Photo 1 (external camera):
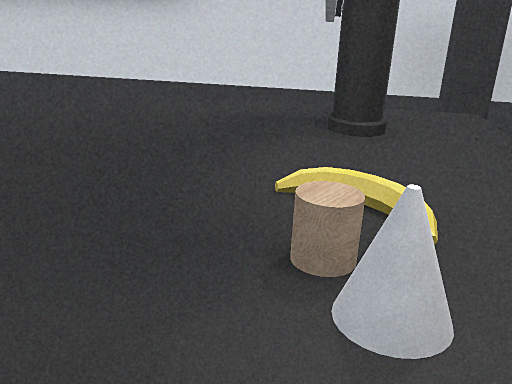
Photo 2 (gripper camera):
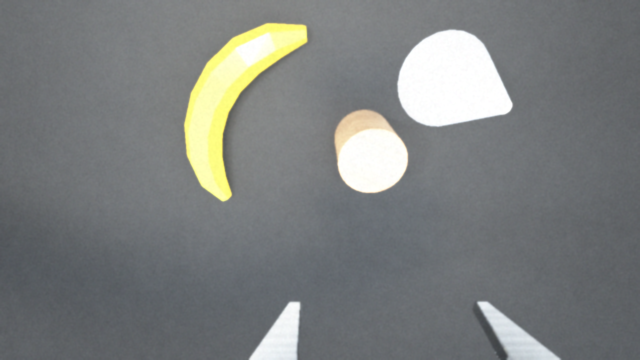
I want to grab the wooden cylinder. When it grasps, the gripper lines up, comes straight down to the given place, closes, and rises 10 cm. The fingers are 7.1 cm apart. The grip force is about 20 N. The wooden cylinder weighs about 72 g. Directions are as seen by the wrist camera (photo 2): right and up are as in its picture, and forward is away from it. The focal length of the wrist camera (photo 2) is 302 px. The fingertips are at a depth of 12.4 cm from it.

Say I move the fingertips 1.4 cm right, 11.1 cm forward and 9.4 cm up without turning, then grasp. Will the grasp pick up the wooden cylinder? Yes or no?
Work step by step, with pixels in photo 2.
Open fingertips: [327, 126] and [419, 126]
Their height above the table: 4.0 cm
Way in: clear.
The fingers overlap it by 1.7 cm from their tips.
They meet a corner or a slope.
That's too steep for friction to hold.
Answer: No
